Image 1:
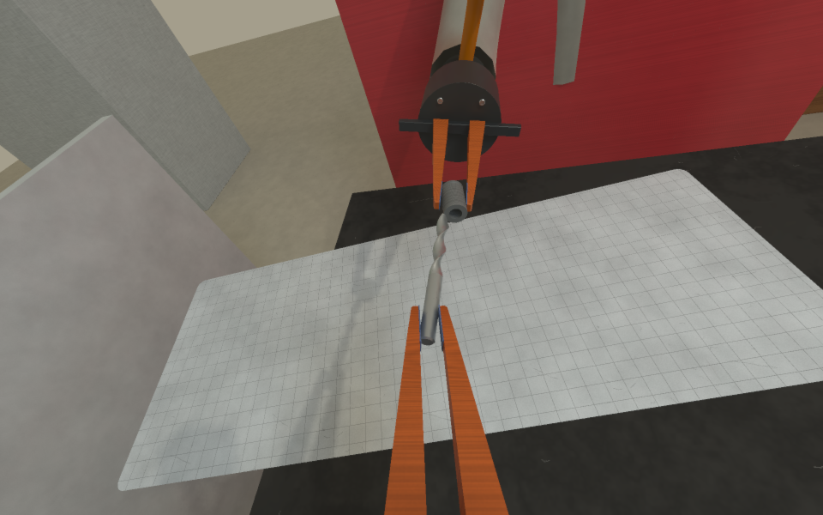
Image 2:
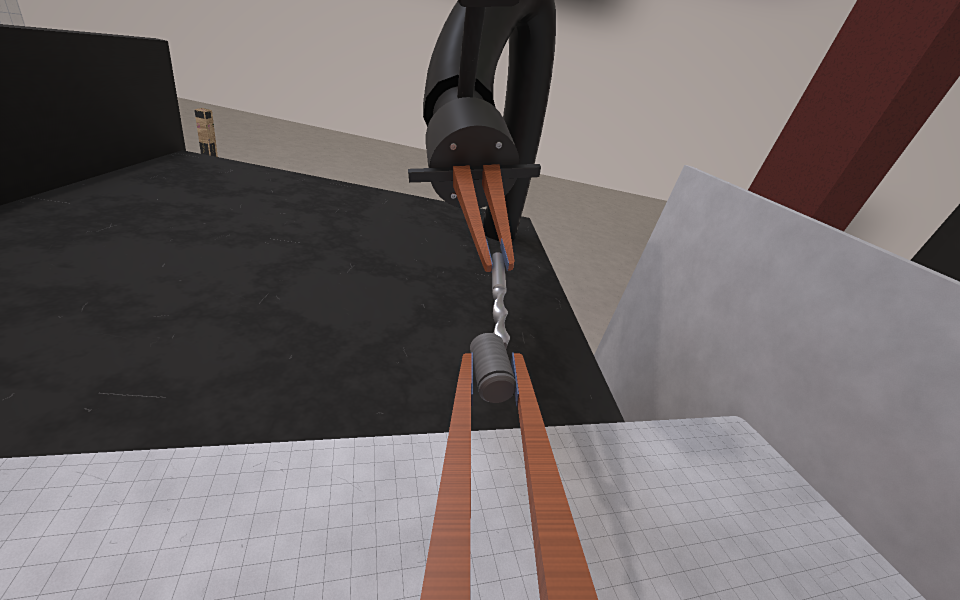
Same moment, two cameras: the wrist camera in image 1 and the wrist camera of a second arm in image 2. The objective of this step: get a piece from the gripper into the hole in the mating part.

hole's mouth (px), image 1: (455, 213)
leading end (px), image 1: (444, 218)
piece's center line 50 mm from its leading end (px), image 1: (435, 279)
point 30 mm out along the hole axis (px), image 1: (460, 248)
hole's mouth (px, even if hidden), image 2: (486, 346)
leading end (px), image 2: (502, 348)
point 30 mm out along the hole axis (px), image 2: (476, 307)
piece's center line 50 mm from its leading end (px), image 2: (499, 288)
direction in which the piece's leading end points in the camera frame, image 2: [-0.03, 0.56, -0.83]
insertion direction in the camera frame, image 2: [0.14, 0.55, -0.82]
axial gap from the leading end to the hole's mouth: 0 mm
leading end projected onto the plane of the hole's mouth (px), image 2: (502, 349)
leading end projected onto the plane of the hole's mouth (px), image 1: (443, 217)

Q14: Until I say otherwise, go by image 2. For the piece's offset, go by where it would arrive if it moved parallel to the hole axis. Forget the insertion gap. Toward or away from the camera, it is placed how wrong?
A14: Too far away from the camera

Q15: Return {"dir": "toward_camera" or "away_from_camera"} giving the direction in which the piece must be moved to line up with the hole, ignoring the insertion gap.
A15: {"dir": "toward_camera"}

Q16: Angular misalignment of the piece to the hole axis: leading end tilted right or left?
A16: left

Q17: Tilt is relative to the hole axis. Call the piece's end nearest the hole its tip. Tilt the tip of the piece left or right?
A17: Right

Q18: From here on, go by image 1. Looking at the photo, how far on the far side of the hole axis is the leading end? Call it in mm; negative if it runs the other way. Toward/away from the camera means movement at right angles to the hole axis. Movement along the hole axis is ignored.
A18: 2
